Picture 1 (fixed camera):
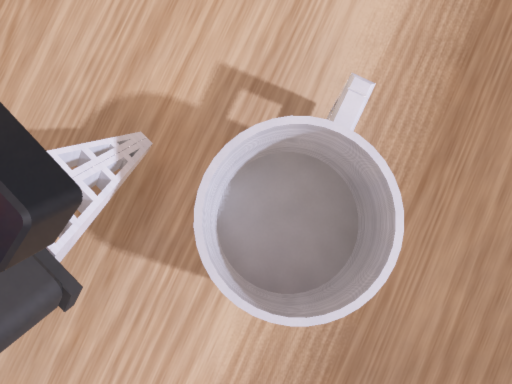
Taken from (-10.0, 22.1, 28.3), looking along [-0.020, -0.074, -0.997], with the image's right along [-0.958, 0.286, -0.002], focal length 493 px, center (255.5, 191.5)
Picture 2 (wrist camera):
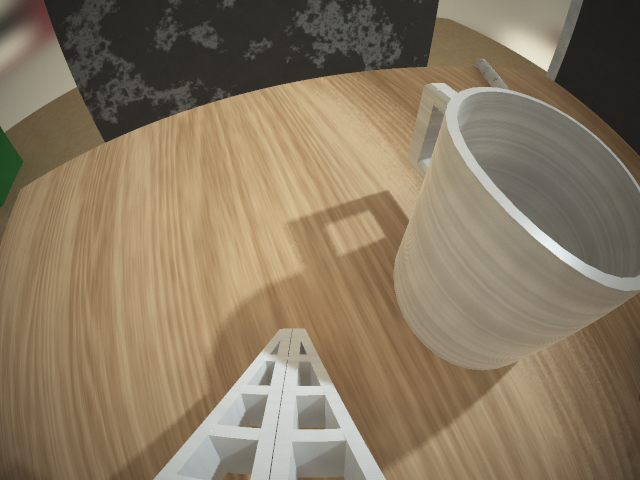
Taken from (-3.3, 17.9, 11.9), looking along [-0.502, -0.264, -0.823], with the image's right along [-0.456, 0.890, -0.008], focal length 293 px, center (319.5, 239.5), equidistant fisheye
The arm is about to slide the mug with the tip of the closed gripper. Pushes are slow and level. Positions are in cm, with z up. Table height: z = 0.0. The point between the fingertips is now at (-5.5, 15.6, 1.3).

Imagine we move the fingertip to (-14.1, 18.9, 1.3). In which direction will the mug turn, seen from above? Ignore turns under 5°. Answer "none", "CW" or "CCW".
CW
